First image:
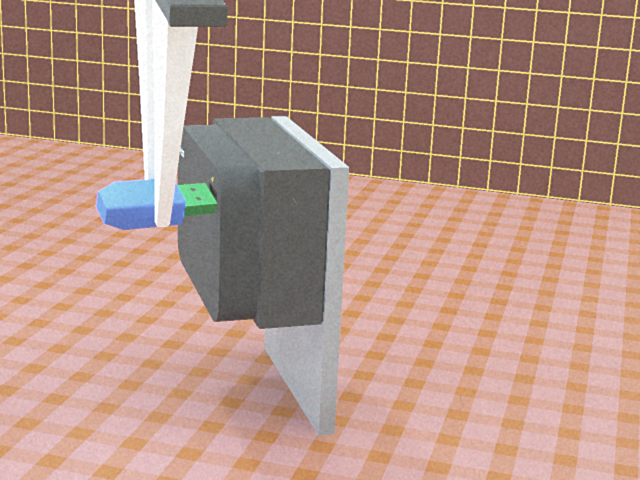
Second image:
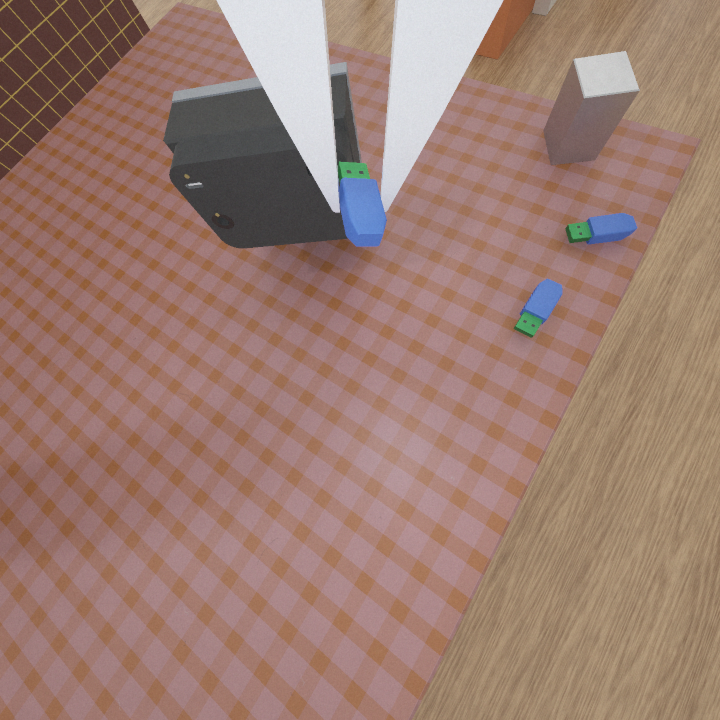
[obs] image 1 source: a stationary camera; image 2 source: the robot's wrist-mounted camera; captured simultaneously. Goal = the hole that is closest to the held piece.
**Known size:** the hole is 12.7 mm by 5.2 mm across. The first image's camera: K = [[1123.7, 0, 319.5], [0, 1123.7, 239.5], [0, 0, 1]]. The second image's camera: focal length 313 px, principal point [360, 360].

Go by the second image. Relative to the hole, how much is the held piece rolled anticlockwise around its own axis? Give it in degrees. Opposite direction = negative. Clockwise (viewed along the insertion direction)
-20.4
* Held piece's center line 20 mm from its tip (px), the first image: [154, 202]
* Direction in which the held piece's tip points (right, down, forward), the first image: [0.88, -0.10, 0.46]
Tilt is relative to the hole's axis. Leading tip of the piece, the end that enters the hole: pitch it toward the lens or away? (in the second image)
Toward the lens
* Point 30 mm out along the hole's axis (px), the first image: [128, 197]
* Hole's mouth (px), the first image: [213, 194]
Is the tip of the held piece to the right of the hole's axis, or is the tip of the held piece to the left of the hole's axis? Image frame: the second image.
Right
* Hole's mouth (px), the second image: [321, 169]
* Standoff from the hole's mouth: 0.40 cm
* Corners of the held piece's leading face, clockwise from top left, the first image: [205, 182], [217, 203], [215, 213], [203, 193]
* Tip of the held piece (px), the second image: [351, 167]
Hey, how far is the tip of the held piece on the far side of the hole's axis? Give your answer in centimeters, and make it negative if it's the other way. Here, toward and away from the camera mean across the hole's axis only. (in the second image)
-0.62
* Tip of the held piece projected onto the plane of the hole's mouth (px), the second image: [351, 159]
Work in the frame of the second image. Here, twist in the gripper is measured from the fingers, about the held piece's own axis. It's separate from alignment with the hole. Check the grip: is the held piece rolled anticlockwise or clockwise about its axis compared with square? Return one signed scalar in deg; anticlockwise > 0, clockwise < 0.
-12.1
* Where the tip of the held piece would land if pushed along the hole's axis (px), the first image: [221, 197]
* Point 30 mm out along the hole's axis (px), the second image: [318, 226]
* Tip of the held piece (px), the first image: [210, 198]
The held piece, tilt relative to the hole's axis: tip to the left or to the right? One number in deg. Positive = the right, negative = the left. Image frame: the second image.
-10.2
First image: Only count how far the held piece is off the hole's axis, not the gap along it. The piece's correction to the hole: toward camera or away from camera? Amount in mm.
Away from camera, 14.4 mm.
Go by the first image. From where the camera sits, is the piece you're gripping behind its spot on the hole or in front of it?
In front
